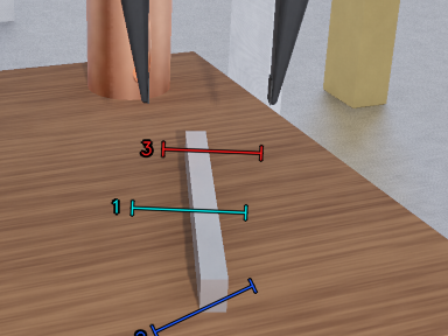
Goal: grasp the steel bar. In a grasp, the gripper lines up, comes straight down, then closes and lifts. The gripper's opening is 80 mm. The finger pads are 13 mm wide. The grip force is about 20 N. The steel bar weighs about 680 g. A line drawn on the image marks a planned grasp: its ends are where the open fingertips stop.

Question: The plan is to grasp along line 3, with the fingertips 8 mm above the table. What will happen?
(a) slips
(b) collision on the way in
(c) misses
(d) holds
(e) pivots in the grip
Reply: e
